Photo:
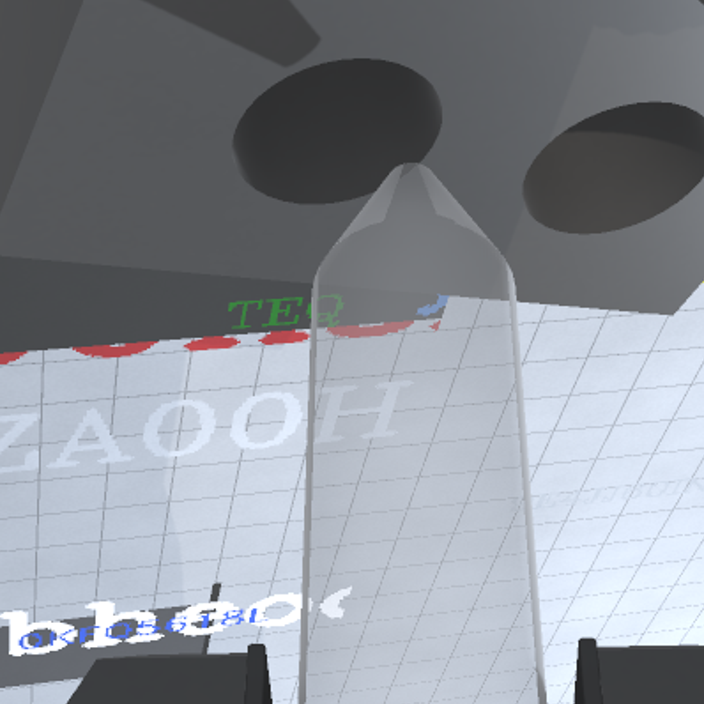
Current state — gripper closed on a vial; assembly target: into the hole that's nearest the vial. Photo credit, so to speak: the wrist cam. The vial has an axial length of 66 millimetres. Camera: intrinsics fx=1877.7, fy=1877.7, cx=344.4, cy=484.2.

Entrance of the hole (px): [337, 134]
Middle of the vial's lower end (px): [411, 181]
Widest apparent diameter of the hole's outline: 215 px
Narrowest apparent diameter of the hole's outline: 138 px
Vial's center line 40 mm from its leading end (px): [420, 637]
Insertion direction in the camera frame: [-0.21, -0.85, 0.49]
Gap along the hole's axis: 5.2 mm
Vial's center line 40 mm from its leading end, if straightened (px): [561, 703]
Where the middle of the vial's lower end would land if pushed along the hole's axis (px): [394, 125]

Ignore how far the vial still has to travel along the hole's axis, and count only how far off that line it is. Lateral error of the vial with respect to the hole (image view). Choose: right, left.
Right

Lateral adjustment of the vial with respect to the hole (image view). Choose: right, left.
Left

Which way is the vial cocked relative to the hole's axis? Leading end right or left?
Right

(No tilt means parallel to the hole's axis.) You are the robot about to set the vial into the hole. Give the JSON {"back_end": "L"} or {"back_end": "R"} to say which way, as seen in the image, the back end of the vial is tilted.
{"back_end": "L"}

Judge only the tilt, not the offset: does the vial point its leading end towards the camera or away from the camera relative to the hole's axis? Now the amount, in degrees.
Away, 15°
